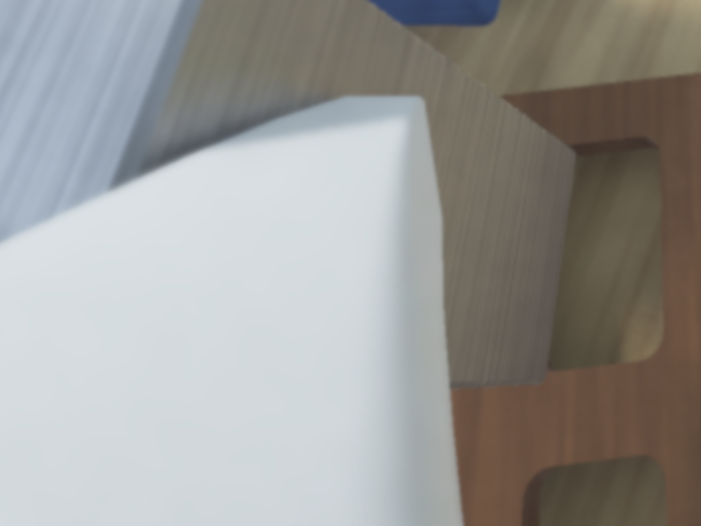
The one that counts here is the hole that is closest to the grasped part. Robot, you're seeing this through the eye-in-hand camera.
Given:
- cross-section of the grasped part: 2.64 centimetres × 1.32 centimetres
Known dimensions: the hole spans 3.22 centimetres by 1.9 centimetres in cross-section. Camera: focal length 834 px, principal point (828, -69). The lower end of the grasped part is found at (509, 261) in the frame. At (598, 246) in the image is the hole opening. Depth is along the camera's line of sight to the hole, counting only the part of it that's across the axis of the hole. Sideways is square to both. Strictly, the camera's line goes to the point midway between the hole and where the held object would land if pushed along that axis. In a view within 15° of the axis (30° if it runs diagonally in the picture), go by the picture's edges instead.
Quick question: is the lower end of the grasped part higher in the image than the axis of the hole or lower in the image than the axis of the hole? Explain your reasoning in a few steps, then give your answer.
Leading end at (509, 261), hole at (598, 246)
Gap along the axis ≈ 25.3 mm
Pushed straight in, it lands at (570, 283)
Its miss has a component of 44.8 px down in the image
Scale that way ≈ 7.45 px/mm
Offset = 44.8 / 7.45 = 6.0 mm
So: Lower
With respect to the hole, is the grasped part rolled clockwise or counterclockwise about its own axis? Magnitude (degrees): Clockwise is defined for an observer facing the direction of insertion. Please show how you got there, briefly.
Across its leading end, its midline runs from (490, 378) to (526, 156)
Matched to the hole, that would run from (502, 377) to (515, 157)
So it's rolled about 6° clockwise
So: 6° clockwise
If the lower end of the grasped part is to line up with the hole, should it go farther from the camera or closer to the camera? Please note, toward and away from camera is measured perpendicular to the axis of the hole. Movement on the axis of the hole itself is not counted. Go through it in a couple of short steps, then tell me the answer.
Leading end at (509, 261), hole at (598, 246)
Gap along the axis ≈ 25.3 mm
Pushed straight in, it lands at (570, 283)
Its miss has a component of 9.0 px farther from the camera
Scale that way ≈ 6.4 px/mm
Offset = 9.0 / 6.4 = 1.4 mm
So: Closer
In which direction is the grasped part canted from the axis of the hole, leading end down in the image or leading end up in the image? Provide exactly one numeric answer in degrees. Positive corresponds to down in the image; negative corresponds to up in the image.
-1
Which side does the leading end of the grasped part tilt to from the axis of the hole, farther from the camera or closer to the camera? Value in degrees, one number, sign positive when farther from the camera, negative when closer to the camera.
-1
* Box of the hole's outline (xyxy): [529, 134, 663, 374]
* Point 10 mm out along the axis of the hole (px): (580, 236)
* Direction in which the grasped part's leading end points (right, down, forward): [0.05, 0.46, 0.88]
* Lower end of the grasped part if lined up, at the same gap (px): (545, 217)
